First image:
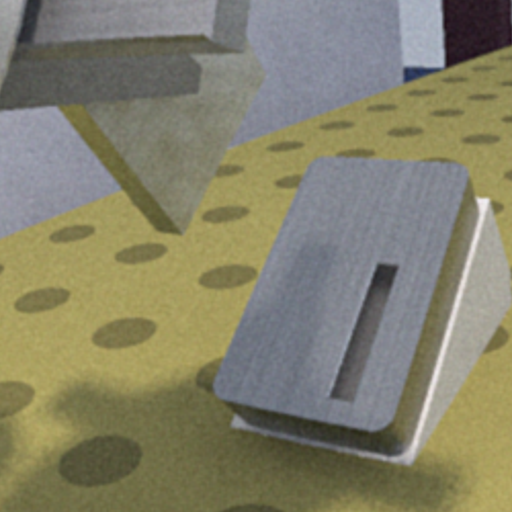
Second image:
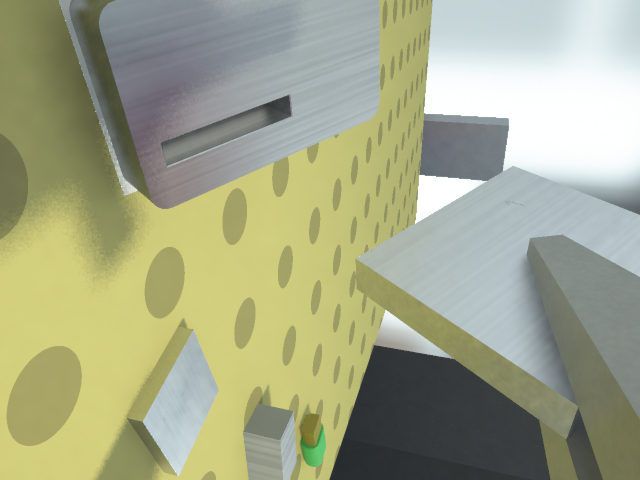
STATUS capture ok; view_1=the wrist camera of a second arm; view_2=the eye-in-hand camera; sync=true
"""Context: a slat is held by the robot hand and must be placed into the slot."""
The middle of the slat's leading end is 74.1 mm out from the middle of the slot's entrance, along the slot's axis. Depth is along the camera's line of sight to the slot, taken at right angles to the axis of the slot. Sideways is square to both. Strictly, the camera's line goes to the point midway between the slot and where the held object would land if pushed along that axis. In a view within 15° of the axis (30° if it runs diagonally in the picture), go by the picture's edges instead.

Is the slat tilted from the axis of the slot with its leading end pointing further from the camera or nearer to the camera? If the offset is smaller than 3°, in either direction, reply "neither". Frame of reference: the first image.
neither
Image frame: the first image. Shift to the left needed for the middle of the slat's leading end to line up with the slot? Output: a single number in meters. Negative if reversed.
-0.0070
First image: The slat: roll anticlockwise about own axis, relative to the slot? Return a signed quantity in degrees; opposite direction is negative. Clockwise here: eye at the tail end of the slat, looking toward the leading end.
0
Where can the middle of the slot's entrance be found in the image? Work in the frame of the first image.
[364, 329]
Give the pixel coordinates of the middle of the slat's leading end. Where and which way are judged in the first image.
[214, 149]
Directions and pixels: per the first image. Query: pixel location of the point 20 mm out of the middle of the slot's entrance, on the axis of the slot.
[339, 288]
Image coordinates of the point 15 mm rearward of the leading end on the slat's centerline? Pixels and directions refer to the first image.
[180, 96]
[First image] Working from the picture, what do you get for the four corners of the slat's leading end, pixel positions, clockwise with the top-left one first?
[242, 75], [267, 75], [184, 236], [158, 232]
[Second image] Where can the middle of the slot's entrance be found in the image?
[232, 128]
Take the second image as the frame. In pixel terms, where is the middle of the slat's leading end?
[440, 221]
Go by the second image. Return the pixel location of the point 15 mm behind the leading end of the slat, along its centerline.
[515, 260]
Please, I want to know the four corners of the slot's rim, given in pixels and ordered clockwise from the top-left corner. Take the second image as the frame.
[161, 143], [289, 95], [291, 116], [167, 166]
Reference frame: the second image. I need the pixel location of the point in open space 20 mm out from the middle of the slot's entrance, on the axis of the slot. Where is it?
[275, 152]
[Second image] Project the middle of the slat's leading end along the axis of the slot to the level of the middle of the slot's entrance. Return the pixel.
[218, 108]
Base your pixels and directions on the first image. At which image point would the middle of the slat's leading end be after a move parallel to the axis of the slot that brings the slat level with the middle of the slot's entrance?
[336, 335]
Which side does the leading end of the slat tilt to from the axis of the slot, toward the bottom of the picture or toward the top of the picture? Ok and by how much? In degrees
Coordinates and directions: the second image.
0°
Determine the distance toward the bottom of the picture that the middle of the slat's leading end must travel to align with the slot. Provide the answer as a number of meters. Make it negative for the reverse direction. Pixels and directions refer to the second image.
0.0032
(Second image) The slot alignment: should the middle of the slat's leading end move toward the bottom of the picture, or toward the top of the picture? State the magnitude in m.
Down, 0.0032 m
